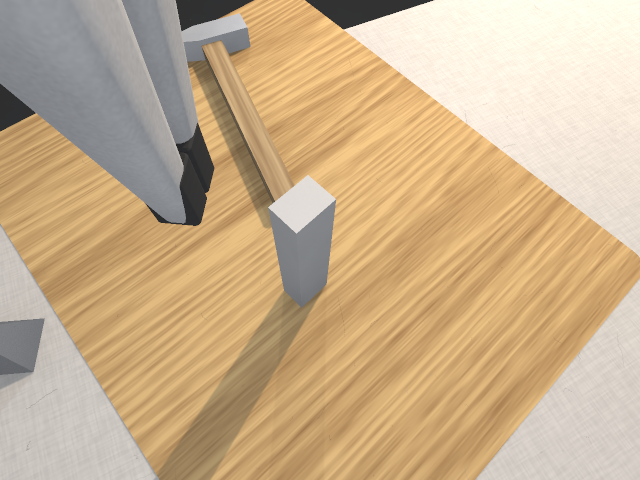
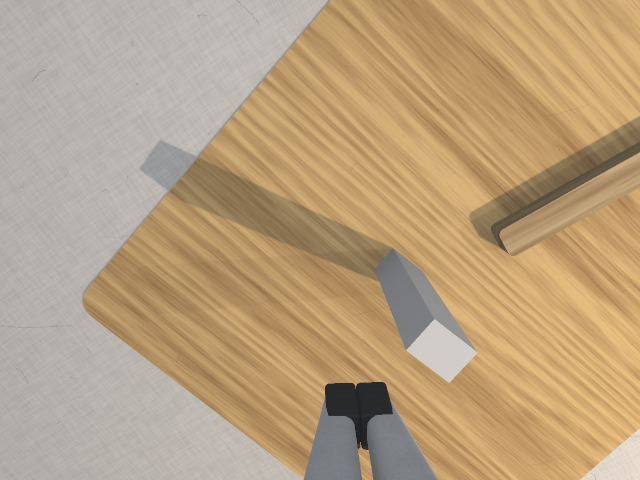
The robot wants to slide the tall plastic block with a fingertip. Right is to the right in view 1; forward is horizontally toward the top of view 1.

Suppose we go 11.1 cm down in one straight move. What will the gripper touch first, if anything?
Nothing
